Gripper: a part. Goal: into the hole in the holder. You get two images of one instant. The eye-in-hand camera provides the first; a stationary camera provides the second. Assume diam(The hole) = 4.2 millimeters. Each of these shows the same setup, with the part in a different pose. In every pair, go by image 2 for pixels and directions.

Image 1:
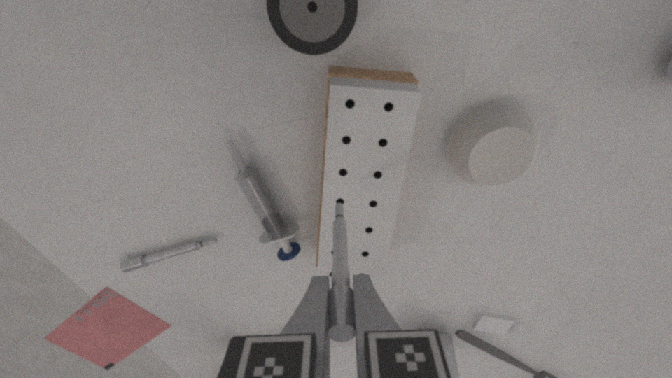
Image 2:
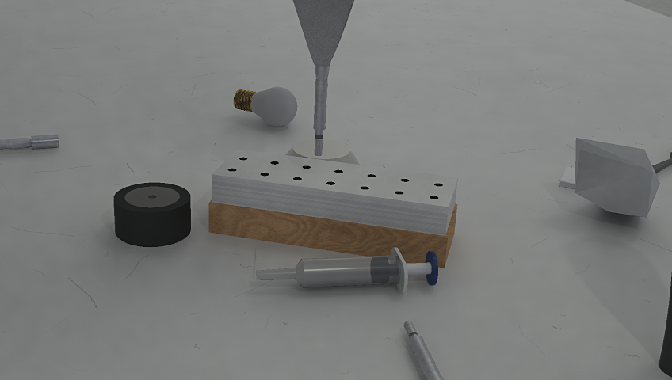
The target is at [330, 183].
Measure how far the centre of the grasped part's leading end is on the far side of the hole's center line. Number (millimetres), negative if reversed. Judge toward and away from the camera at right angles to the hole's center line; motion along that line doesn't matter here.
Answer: 0.4

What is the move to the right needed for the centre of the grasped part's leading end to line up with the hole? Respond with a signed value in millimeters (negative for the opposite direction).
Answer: 6.7

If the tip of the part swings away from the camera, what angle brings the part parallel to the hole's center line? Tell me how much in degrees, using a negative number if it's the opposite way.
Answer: 0.1

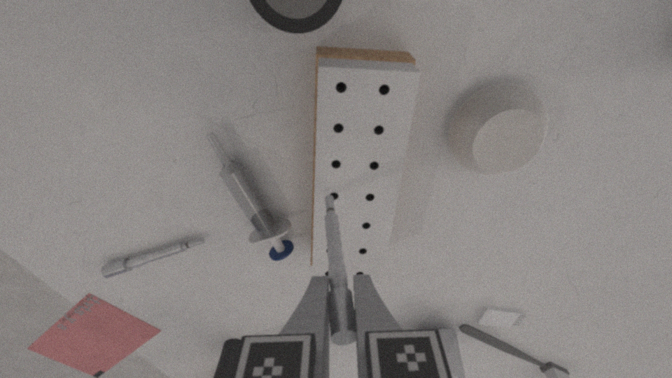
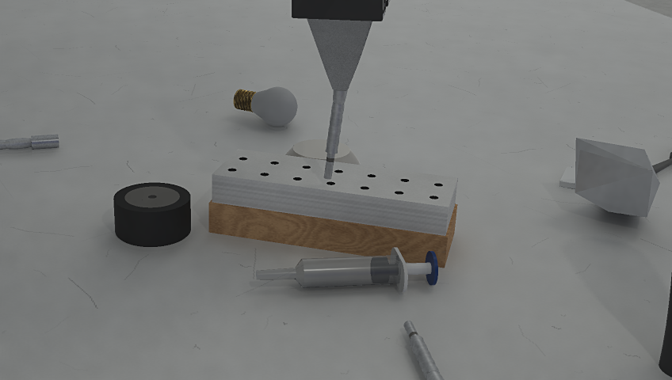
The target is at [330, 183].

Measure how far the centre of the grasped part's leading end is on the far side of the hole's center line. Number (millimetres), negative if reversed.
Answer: -1.9

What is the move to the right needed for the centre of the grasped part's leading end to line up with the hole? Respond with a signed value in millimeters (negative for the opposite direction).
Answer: 1.7

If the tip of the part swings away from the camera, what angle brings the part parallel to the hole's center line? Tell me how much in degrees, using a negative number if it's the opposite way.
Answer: 2.4

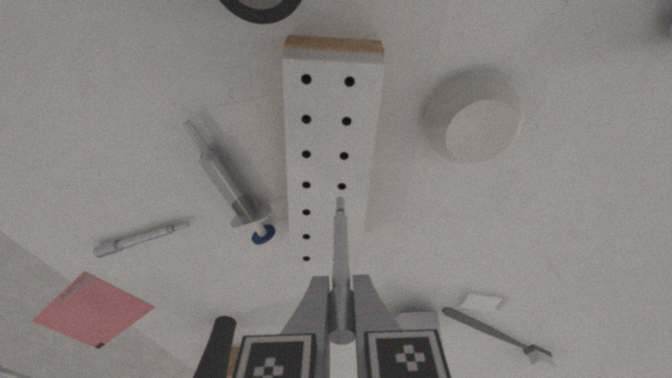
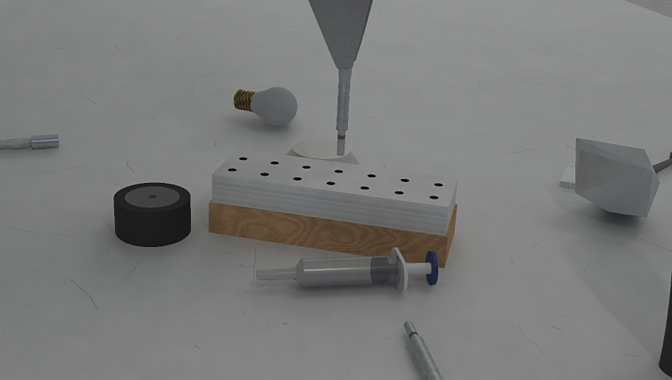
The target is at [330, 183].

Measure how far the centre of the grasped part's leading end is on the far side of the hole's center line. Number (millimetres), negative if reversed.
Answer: 15.2

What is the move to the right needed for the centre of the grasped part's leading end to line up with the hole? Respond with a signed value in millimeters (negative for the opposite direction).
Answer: -3.9

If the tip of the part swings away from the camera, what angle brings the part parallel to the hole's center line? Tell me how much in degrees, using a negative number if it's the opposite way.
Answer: 0.0

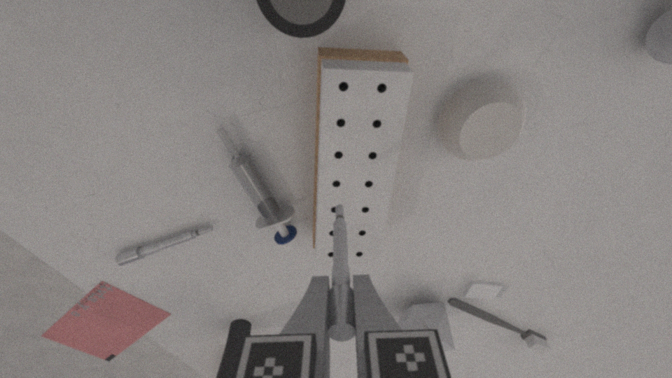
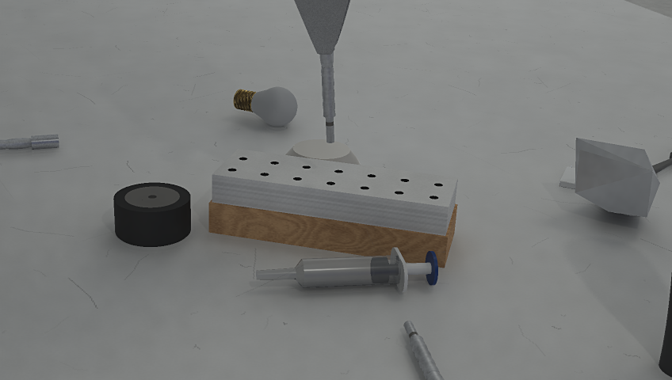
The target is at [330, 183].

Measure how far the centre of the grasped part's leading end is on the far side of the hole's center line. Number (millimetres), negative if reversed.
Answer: 0.1

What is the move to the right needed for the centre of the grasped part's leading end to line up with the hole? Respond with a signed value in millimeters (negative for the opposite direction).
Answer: 1.1

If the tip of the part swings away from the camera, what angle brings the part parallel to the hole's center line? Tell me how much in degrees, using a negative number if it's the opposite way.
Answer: -3.5
